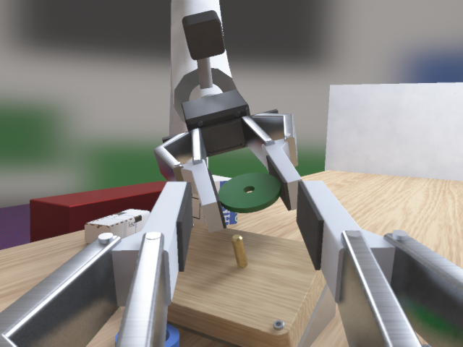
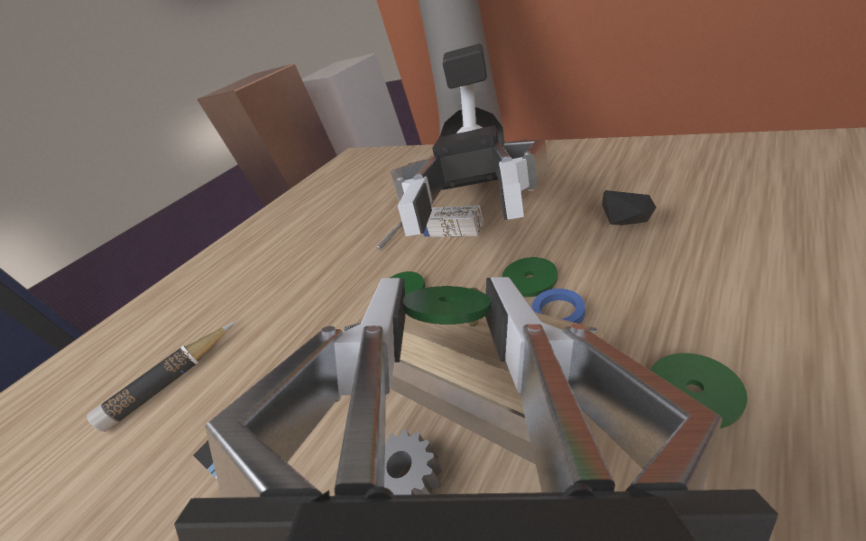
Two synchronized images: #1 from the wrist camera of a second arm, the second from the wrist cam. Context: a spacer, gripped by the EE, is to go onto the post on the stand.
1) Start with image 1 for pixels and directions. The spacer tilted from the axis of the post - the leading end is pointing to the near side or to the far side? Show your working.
If it were straight, the spacer would be seen about 59° from end-on
It's seen about 56° from end-on
Its rear end leans 59 - 56 = 3° to the near side, so its leading end points to the far side
So: far side
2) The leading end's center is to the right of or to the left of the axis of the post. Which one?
right
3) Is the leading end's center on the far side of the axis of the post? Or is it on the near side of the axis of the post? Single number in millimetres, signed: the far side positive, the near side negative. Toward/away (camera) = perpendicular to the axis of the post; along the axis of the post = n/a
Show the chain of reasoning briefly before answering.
Image 1: leading end at [249, 194], post at [236, 236]
Image 2: leading end at [446, 307], post at [473, 288]
Let g be the gap along the axis, d the offset away from image 1's camera, and s the offset to the right in image 1
s ≈ 13.7 mm
In image 1 it looks 24.3 mm out along the axis: 0.8 g + 0.6 d - 0.02 s = 24.3
In image 2 it looks -9.1 mm out along the axis: 0.94 g - 0.34 d - 0.01 s = -9.1
Solving: g = 3.6 mm, d = 36.2 mm
So: 36.2
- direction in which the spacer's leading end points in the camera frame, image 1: [0.18, 0.85, 0.50]
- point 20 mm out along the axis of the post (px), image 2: [474, 254]
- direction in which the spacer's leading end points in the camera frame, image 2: [0.01, 0.96, 0.26]
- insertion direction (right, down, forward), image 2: [0.01, 0.95, 0.30]
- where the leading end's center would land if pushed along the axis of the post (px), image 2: [446, 314]
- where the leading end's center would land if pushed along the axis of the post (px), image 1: [250, 199]
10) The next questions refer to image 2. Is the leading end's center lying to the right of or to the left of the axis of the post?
left
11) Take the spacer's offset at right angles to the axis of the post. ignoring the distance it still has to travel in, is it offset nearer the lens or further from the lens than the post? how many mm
nearer the lens, 36.2 mm
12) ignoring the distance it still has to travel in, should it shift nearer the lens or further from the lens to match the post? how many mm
further from the lens, 36.2 mm
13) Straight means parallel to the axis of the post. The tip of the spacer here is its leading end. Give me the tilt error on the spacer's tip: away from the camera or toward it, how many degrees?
Toward the camera, 2°
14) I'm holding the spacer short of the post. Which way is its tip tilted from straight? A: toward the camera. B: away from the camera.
A
